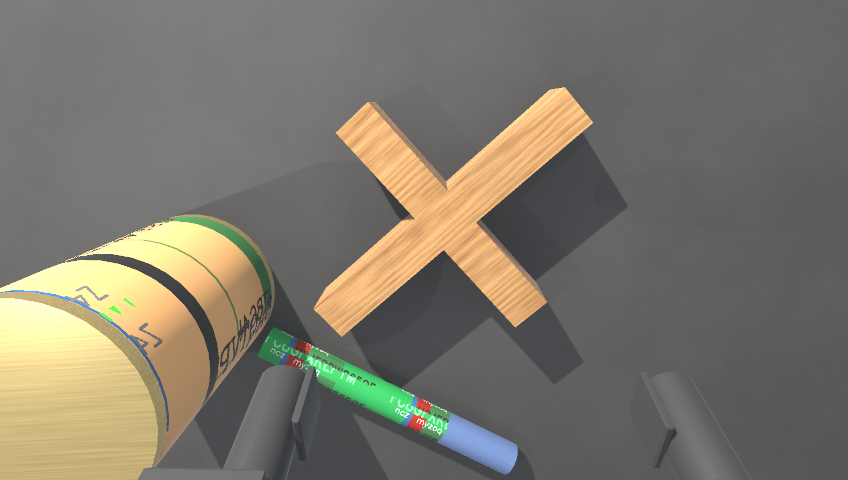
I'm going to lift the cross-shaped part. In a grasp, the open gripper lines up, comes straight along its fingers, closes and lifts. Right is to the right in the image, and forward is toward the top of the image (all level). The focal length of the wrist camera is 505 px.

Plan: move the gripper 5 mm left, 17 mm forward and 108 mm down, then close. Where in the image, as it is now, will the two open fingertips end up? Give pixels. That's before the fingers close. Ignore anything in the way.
(361, 219) and (533, 220)

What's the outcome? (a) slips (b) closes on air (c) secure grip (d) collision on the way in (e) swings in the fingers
c

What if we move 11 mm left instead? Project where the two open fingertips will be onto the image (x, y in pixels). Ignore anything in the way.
(274, 384) and (588, 390)

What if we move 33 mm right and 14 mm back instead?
(453, 436) and (763, 442)

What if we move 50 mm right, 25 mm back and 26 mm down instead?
(506, 416) and (760, 420)

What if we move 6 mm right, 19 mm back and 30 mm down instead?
(363, 389) and (608, 393)
